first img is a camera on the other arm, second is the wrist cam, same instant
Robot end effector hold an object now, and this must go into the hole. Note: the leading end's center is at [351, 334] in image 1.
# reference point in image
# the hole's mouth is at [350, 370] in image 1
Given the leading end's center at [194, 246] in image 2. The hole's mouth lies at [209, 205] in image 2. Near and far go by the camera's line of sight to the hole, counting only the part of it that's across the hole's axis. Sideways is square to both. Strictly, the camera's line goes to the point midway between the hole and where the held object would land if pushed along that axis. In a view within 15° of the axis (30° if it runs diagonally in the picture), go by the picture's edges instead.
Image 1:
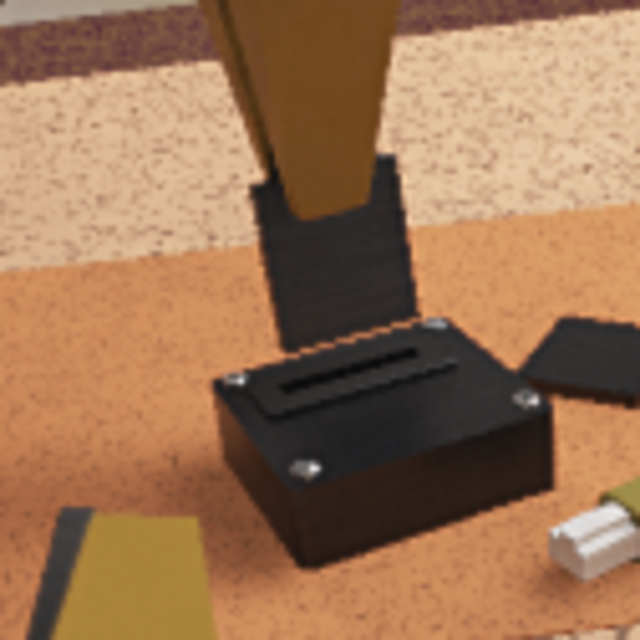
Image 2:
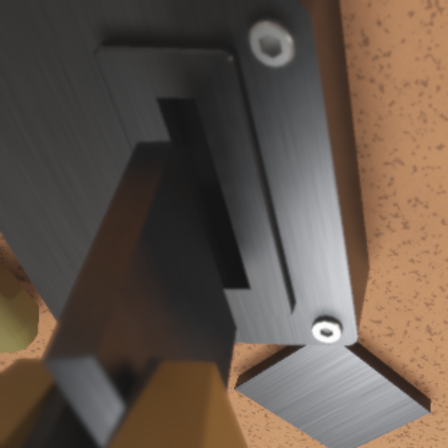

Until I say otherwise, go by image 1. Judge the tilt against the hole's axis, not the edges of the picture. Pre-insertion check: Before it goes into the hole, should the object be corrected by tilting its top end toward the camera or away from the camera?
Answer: Its top end should be tilted 8.4° toward the camera.
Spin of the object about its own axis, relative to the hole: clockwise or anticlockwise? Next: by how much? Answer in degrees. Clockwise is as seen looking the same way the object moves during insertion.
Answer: 0.0°
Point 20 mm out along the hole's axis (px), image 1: [341, 292]
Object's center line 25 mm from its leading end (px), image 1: [333, 229]
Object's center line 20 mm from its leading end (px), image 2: [169, 341]
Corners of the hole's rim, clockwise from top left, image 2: [155, 97], [194, 98], [251, 290], [221, 289]
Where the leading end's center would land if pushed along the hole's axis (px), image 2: [211, 211]
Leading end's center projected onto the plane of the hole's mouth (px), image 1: [354, 368]
